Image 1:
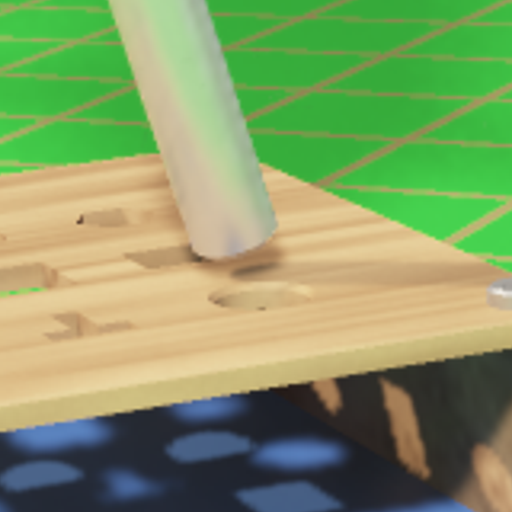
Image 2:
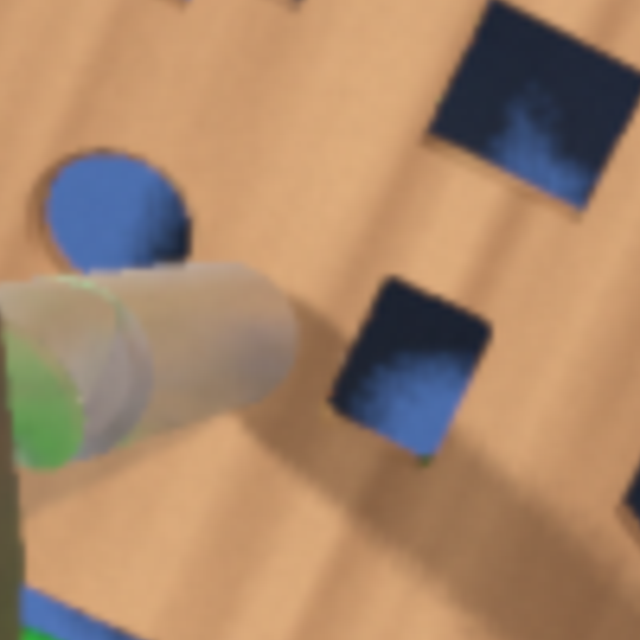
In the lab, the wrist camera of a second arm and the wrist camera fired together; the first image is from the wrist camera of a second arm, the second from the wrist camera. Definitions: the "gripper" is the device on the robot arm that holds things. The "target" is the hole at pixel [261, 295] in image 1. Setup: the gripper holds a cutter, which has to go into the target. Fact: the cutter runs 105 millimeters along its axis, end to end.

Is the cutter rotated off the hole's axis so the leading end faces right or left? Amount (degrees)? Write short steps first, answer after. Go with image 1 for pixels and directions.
Leading end at (237, 243)
20 mm back along its center line: (183, 79)
If it were straight, that would be at (228, 62)
The difference has a component of 45.9 px left
At about 9.41 px/mm, that's 45.9 / 9.41 = 4.9 mm
Its rear end leans asin(4.9 / 20) = 14° that way, so its leading end points right
=> Right, 14 degrees
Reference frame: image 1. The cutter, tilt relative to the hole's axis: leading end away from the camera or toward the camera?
Away
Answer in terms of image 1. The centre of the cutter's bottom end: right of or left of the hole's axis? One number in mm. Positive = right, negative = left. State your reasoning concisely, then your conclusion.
Leading end at (237, 243), hole at (261, 295)
Gap along the axis ≈ 3.5 mm
Pushed straight in, it lands at (239, 274)
Its miss has a component of 21.6 px left
Scale that way ≈ 9.39 px/mm
Offset = 21.6 / 9.39 = 2.3 mm
=> -2.3
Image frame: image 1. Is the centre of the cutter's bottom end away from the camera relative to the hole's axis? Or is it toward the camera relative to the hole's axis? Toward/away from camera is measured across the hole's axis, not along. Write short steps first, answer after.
Image 1: leading end at (237, 243), hole at (261, 295)
Image 2: leading end at (224, 334), hole at (112, 231)
Let g be the gap along the axis, d the offset away from image 1's camera, and s the offset to the right in image 1
s ≈ -2.3 mm
In image 1 it looks 5.8 mm out along the axis: 0.97 g + 0.26 d = 5.8
In image 2 it looks 9.5 mm across the axis (right is positive): 0.99 d - 0.12 s = 9.5
Solving: g = 3.5 mm, d = 9.3 mm
=> Away
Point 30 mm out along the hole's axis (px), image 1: (248, 16)
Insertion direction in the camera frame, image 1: [0.07, 0.98, 0.19]
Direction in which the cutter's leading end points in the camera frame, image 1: [0.33, 0.89, 0.33]
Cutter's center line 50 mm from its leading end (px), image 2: (41, 374)
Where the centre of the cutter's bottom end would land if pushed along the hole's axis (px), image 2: (238, 317)
